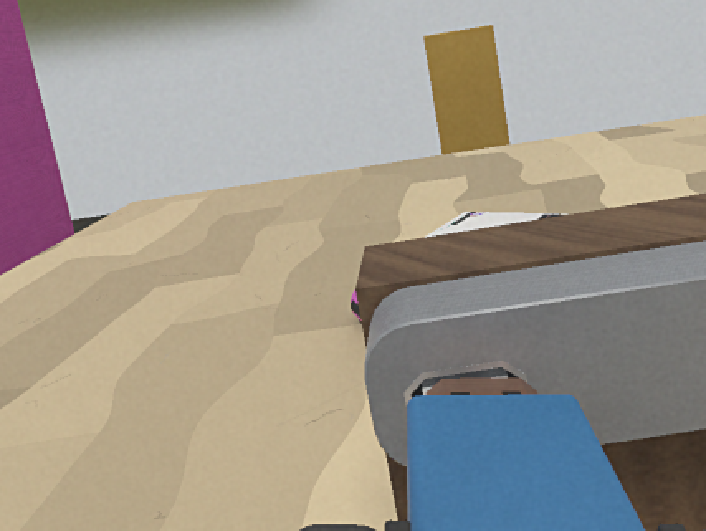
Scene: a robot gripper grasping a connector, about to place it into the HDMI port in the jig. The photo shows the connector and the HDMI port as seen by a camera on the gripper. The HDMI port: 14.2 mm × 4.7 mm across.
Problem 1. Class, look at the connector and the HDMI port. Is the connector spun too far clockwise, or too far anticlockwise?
clockwise
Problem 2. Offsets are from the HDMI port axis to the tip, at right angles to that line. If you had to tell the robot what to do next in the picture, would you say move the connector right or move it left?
I'd say move it left.
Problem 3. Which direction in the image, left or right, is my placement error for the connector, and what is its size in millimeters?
Right, 2 mm
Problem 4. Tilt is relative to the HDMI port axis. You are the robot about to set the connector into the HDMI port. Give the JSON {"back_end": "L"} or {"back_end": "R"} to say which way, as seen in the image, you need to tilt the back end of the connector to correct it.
{"back_end": "L"}
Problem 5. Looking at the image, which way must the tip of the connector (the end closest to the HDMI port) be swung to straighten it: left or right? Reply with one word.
right
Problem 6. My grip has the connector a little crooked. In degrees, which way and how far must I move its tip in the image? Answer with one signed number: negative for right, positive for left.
-2°
